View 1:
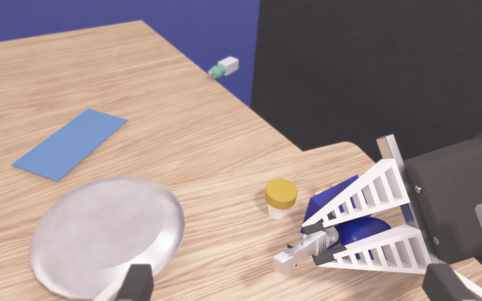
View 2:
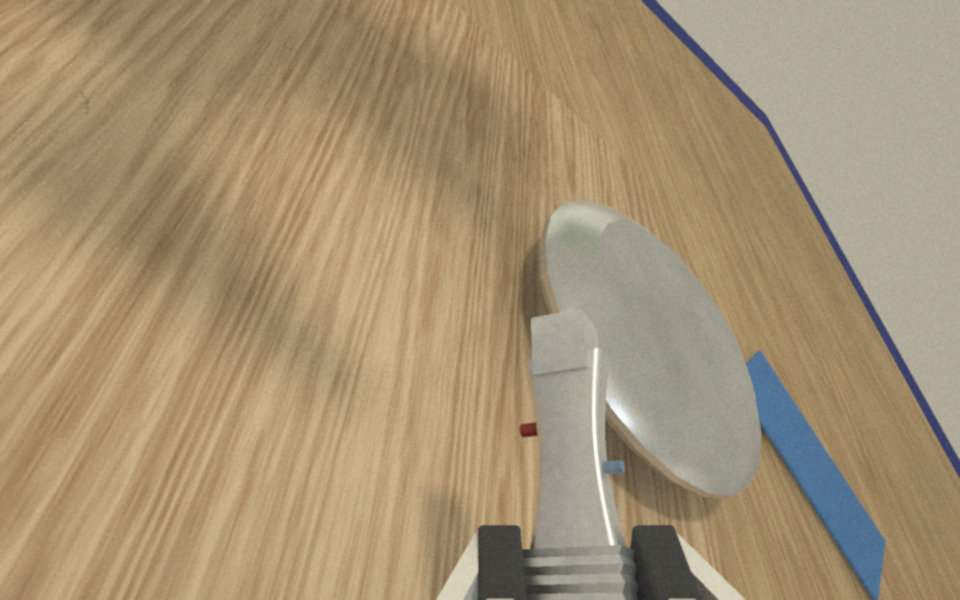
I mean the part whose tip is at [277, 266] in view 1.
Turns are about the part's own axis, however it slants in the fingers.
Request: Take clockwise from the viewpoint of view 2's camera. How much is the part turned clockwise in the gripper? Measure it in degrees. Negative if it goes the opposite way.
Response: -24
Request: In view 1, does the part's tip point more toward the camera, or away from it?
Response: toward
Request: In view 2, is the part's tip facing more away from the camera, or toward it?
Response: away
